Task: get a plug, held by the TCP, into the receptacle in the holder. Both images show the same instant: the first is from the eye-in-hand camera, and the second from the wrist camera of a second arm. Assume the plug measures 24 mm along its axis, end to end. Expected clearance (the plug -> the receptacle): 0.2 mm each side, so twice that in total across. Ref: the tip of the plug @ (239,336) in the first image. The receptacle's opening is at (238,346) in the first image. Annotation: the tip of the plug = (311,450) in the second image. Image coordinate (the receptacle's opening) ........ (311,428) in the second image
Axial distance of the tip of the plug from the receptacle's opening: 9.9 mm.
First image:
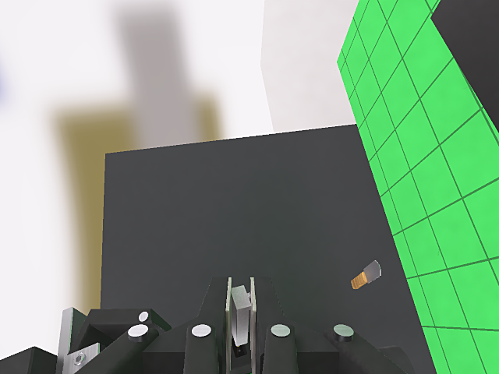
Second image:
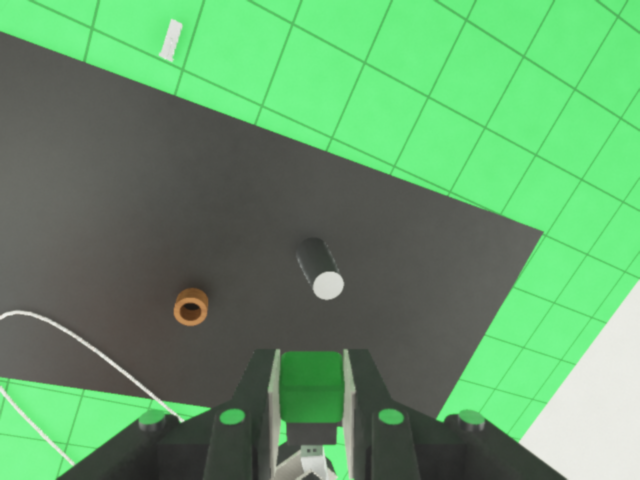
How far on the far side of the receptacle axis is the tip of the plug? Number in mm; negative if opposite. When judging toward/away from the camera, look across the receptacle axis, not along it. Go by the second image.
0.1

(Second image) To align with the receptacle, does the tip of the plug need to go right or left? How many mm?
0.0 mm

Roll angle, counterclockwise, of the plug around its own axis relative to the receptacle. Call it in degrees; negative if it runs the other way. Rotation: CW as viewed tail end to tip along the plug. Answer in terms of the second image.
0

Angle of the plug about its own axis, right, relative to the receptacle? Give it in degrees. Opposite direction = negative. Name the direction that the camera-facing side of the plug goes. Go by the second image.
0

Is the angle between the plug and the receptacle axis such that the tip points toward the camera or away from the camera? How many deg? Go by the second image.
Toward, 3°

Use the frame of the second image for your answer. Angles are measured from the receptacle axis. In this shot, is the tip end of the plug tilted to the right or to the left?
It's tilted to the left.

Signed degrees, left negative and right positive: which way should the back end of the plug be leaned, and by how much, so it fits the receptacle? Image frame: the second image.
-7°

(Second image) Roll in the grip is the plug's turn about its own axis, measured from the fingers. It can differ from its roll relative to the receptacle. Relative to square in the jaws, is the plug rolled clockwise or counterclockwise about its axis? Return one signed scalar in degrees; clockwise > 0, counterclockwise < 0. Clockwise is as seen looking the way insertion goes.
-17

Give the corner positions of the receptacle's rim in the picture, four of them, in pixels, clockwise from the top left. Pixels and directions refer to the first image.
(230,339), (242,335), (247,354), (235,358)

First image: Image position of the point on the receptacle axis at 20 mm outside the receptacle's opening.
(239,324)

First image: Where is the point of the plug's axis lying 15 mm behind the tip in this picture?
(239,313)

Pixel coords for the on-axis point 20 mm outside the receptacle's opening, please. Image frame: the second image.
(311,471)

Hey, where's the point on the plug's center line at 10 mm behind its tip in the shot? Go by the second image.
(315,469)

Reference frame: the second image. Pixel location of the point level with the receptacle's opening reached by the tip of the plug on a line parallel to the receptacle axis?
(311,428)

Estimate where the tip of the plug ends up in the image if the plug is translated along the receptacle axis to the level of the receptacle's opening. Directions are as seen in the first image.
(239,346)
